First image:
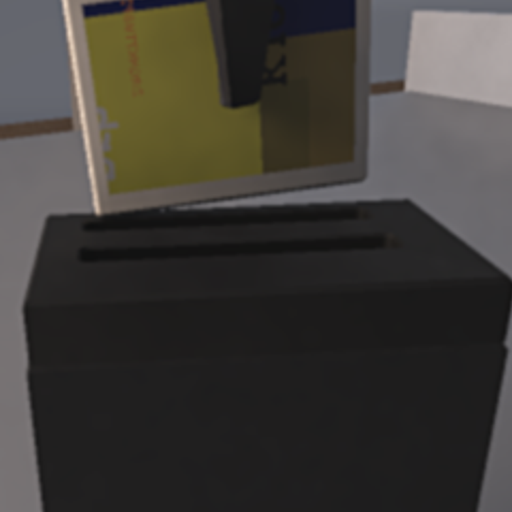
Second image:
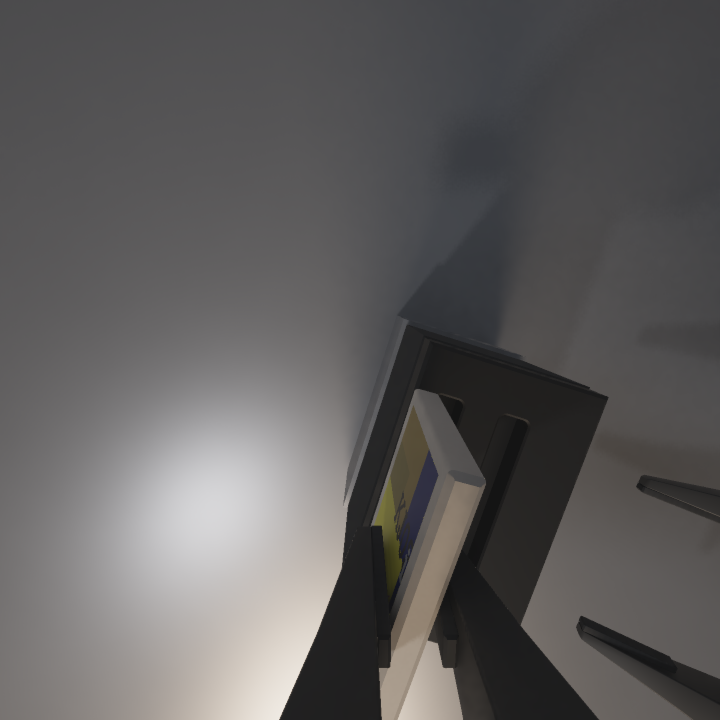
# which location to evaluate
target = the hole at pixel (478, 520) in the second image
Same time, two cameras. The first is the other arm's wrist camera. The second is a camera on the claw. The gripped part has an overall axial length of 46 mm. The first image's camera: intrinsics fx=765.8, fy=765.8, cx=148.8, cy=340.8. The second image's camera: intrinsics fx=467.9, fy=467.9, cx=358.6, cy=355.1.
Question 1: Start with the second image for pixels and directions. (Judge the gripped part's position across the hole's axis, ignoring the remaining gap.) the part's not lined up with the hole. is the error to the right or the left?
to the left
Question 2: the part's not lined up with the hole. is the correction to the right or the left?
to the right
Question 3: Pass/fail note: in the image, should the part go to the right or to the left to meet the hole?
To the right
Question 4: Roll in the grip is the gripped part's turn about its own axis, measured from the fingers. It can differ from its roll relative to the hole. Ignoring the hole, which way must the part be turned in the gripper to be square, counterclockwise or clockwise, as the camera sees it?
It must be turned counterclockwise in the gripper.
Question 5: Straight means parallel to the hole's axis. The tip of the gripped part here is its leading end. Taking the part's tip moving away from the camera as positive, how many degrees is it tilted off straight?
-6°
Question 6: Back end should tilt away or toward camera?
toward
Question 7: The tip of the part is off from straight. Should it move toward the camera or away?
away
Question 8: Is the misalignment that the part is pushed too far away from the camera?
No
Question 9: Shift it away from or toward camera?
Away
